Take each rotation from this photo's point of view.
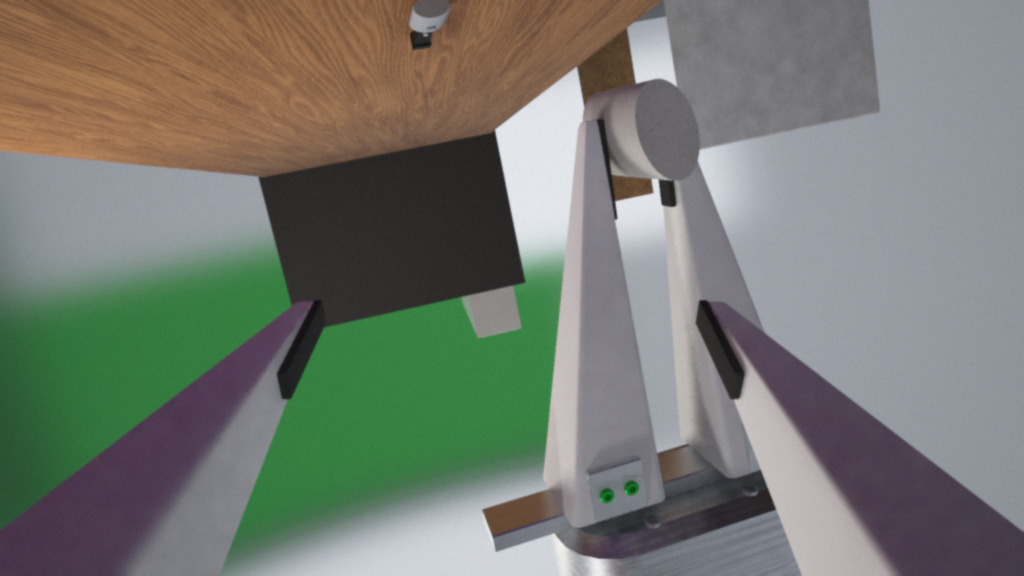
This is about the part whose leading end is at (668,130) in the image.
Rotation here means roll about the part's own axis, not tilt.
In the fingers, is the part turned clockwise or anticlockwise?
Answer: Anticlockwise
